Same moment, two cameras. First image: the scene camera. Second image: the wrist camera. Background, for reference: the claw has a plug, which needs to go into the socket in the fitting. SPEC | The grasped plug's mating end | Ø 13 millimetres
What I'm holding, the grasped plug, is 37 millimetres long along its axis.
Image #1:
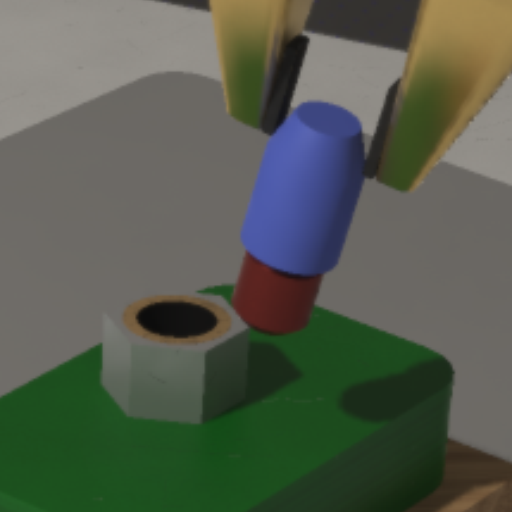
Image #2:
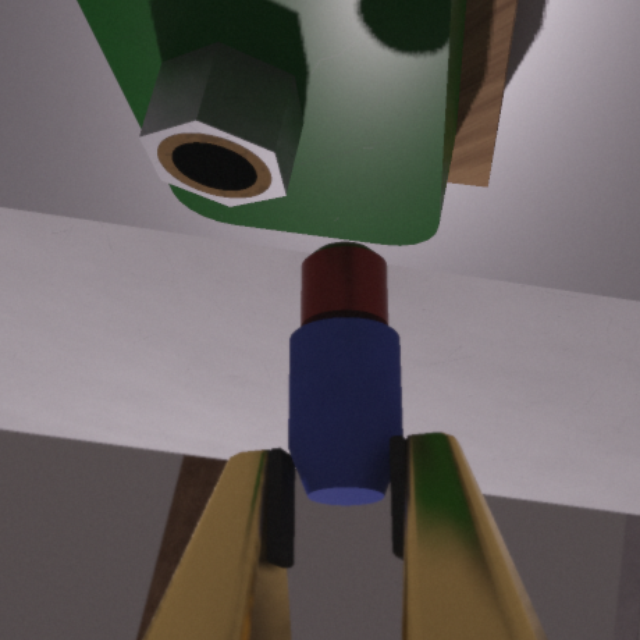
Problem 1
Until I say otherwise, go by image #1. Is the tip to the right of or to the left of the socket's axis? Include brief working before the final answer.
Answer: Tip at [267, 319], socket at [176, 319]
Gap along the axis ≈ 9.4 mm
Pushed straight in, it lands at [263, 372]
Its miss has a component of 89.9 px to the right
Scale that way ≈ 6.11 px/mm
Offset = 89.9 / 6.11 = 14.7 mm
Answer: Right

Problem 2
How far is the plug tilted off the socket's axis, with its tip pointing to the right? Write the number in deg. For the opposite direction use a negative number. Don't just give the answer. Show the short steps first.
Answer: Tip at [267, 319]
30 mm back along its center line: [316, 159]
If it were straight, that would be at [279, 146]
The difference has a component of 37.5 px to the right
At about 6.44 px/mm, that's 37.5 / 6.44 = 5.8 mm
Its rear end leans asin(5.8 / 30) = 11° that way, so its tip points to the left
Answer: -11

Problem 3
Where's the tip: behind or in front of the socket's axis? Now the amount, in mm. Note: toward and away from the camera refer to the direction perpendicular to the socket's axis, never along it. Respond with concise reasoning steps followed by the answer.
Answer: Image #1: tip at [267, 319], socket at [176, 319]
Image #2: tip at [343, 256], socket at [214, 167]
Let g be the gap along the axis, d the offset away from image #1's camera, and s the offset to the right in image #1
s ≈ 14.7 mm
In image #1 it looks 0.7 mm out along the axis: 0.89 g + 0.45 d - 0.01 s = 0.7
In image #2 it looks 22.4 mm across the axis (right is positive): -0.82 d + 0.57 s = 22.4
Solving: g = 9.6 mm, d = -17.1 mm
Answer: In front, 17.1 mm

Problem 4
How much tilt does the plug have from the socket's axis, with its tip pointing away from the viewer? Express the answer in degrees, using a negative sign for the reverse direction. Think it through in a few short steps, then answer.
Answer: If it were straight, the plug would be seen about 64° from end-on
It's seen about 59° from end-on
Its rear end leans 64 - 59 = 5° toward the viewer, so its tip points away from the viewer
Answer: 5
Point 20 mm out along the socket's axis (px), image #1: [182, 209]
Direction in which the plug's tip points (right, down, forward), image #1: [-0.24, 0.77, 0.59]
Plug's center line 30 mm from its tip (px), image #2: [345, 445]
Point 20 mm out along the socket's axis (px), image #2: [182, 284]
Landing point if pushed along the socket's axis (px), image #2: [355, 202]
